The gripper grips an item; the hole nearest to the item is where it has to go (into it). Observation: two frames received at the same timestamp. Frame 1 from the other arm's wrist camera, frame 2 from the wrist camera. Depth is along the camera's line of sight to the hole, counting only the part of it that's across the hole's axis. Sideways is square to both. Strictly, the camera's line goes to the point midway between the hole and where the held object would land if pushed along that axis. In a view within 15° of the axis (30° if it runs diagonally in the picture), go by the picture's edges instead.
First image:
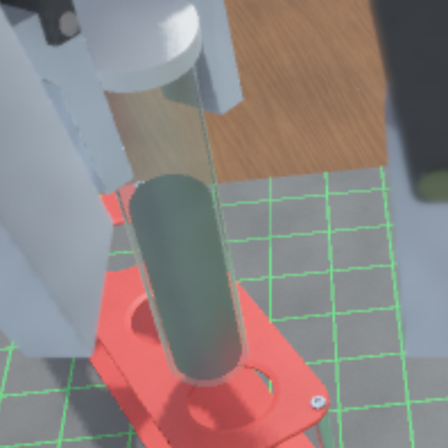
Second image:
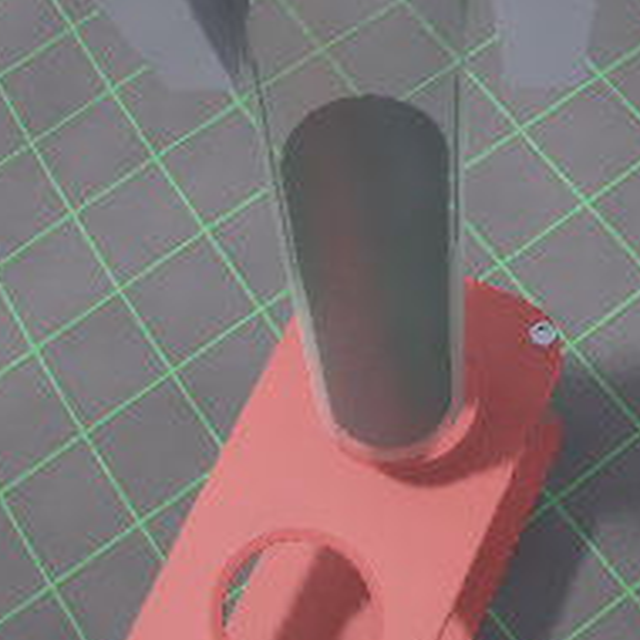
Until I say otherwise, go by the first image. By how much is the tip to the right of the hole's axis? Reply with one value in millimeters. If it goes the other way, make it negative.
-3

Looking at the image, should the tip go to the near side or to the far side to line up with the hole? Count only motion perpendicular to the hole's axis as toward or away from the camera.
near side

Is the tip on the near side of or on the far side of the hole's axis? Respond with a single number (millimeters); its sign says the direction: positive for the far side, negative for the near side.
5

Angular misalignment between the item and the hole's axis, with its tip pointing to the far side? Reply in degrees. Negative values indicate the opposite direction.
9

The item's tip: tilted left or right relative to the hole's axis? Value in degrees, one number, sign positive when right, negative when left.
-2

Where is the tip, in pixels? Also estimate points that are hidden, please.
[208, 355]

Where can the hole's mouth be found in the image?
[230, 394]

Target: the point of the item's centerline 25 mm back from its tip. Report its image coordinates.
[195, 305]

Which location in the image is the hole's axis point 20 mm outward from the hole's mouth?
[217, 351]

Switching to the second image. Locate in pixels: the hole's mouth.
[403, 392]

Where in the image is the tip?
[389, 396]

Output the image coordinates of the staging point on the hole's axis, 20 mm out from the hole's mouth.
[390, 356]

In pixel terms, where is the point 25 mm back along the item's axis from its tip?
[381, 325]

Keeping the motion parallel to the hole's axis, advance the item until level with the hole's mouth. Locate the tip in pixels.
[400, 420]

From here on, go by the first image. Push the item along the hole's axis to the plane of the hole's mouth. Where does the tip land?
[218, 387]

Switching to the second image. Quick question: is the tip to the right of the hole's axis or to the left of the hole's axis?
left
